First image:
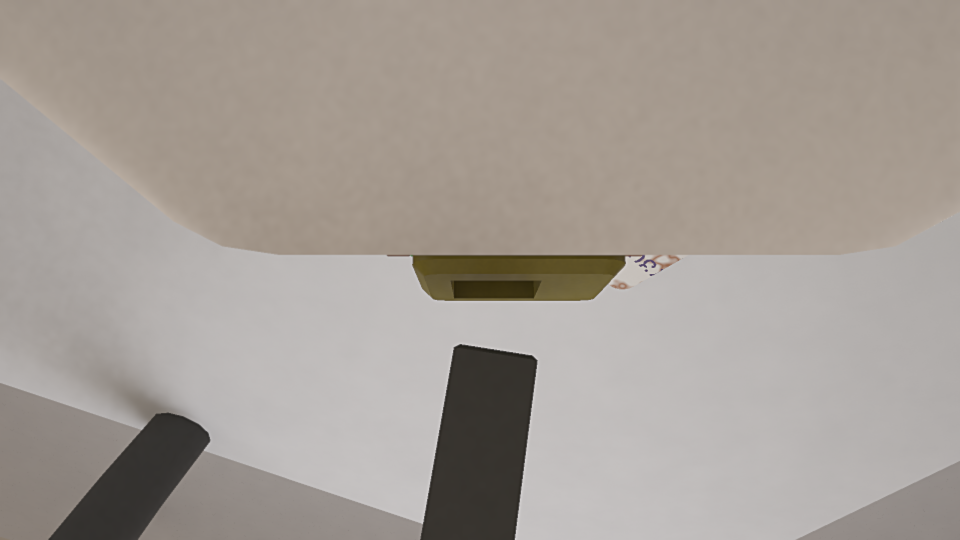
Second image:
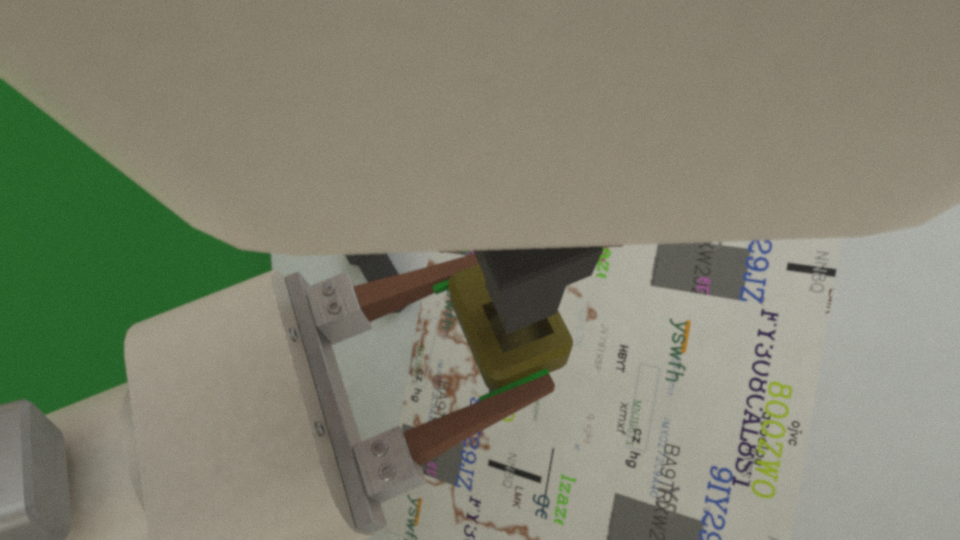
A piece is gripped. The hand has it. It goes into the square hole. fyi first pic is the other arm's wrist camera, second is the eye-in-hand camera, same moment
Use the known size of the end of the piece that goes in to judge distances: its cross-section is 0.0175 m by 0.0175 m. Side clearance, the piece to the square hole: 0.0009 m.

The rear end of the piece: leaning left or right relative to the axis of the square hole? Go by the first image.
left
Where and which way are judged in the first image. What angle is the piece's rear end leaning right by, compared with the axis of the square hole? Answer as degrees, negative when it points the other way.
-9
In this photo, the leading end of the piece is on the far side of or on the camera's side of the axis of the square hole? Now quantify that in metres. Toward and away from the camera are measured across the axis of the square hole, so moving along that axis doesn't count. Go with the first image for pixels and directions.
0.0004 m to the far side
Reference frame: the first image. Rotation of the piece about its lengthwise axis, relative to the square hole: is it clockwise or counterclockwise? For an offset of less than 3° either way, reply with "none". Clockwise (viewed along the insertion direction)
none
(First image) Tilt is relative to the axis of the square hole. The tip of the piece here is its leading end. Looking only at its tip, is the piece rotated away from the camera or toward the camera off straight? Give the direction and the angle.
Away from the camera, 5°
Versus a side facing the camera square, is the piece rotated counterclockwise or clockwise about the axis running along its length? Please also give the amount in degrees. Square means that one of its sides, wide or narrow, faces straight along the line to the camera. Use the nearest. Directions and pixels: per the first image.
0°
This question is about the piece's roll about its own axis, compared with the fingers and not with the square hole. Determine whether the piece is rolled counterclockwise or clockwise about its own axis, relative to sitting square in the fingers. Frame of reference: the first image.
counterclockwise
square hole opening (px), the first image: (495, 289)
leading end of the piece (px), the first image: (495, 356)
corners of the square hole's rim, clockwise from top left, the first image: (450, 280), (541, 280), (534, 298), (454, 298)
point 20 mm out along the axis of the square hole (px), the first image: (495, 379)
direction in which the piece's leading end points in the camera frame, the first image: [0.16, -0.93, 0.33]
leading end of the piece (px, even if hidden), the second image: (520, 300)
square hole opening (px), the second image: (517, 318)
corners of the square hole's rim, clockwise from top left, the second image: (481, 305), (531, 286), (554, 332), (503, 353)
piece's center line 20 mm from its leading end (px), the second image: (522, 282)
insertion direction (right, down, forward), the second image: [0.01, 0.48, 0.88]
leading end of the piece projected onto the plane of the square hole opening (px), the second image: (518, 318)
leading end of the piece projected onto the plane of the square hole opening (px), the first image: (494, 290)
